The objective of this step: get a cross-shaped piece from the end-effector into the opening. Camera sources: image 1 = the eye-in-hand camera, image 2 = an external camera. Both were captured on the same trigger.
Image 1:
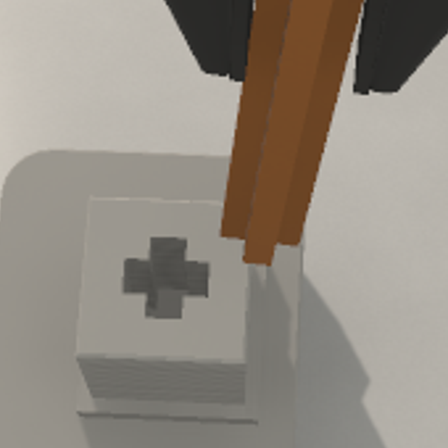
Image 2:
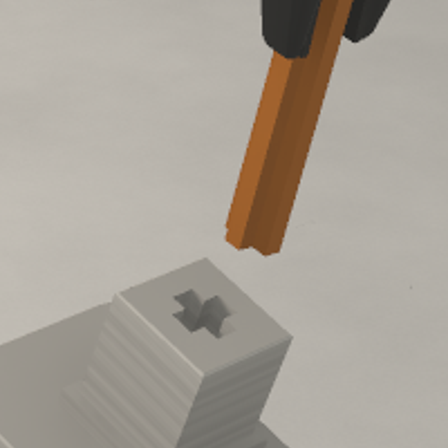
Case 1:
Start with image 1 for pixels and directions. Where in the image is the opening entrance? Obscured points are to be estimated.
(165, 277)
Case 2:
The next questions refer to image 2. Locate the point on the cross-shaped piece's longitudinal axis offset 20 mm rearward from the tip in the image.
(282, 132)
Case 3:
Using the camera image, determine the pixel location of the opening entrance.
(204, 313)
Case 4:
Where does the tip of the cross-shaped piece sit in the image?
(252, 239)
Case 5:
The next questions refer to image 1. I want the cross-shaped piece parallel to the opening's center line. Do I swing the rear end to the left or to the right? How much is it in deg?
4.4° left
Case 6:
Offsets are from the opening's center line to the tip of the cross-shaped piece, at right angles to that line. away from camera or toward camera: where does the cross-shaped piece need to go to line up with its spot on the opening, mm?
toward camera, 3 mm
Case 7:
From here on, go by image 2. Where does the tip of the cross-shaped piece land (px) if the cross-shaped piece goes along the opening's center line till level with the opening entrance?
(236, 278)
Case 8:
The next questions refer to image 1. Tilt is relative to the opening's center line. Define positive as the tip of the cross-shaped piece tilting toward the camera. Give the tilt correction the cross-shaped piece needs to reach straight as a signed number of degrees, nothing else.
-7.7
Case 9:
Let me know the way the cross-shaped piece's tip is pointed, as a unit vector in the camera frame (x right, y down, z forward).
[-0.14, 0.28, 0.95]
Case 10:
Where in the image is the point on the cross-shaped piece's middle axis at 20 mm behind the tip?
(278, 142)
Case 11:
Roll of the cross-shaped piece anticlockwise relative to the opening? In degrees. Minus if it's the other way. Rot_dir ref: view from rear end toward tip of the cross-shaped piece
-3.0
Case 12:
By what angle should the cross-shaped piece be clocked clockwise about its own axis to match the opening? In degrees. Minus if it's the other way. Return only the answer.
-3.0
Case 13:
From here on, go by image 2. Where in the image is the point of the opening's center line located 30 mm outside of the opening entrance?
(260, 170)
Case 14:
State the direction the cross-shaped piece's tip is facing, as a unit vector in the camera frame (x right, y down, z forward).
[-0.19, 0.88, 0.43]
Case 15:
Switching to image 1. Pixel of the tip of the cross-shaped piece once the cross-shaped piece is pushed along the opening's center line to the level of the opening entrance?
(259, 252)
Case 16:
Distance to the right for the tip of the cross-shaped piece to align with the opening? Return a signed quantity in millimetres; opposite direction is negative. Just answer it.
-12
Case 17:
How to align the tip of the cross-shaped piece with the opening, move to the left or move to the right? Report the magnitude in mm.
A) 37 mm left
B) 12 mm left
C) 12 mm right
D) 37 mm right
B
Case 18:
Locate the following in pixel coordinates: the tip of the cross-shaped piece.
(260, 229)
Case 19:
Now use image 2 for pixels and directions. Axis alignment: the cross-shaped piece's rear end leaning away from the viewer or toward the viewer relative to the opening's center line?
Away
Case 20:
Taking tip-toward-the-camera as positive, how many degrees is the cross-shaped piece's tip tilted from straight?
7.4 degrees
